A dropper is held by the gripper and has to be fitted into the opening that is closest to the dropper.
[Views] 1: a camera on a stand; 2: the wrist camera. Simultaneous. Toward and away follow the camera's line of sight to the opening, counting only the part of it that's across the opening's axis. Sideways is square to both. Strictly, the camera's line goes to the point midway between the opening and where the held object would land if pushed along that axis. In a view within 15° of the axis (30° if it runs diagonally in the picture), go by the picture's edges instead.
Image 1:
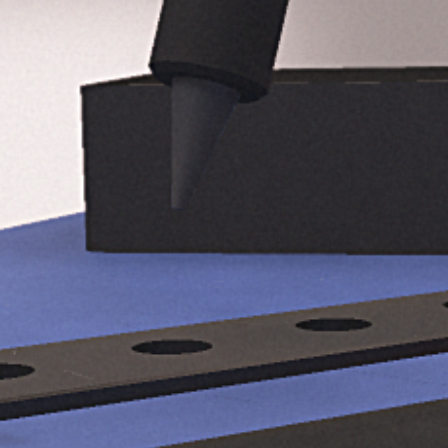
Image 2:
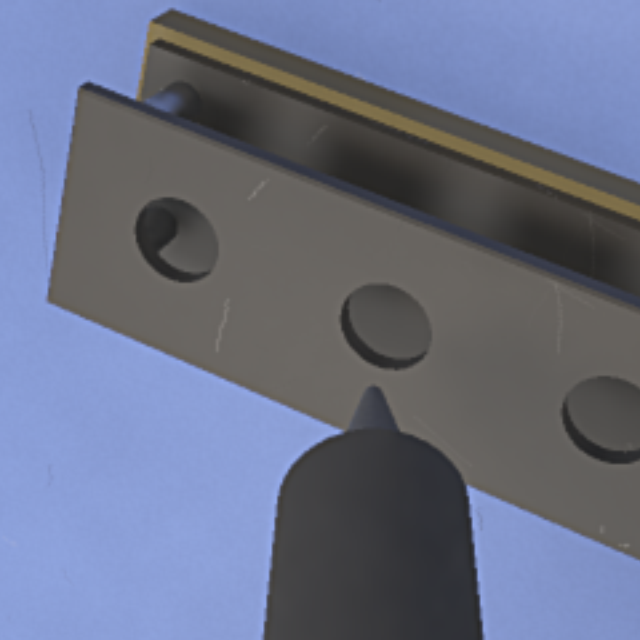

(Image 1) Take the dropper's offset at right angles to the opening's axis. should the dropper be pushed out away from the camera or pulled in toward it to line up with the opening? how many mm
pulled in toward the camera, 5 mm

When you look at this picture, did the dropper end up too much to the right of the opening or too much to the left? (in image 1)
right

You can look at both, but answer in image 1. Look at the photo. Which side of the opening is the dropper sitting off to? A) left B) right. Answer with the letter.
B

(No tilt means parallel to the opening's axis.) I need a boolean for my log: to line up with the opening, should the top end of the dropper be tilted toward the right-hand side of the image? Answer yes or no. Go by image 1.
no

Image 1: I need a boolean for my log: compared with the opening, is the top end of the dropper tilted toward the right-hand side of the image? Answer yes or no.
yes

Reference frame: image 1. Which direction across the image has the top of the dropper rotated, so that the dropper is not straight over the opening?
Right

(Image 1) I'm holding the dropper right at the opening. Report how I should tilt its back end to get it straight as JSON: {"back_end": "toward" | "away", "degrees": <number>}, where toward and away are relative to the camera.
{"back_end": "toward", "degrees": 14}

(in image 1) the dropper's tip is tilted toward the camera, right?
yes
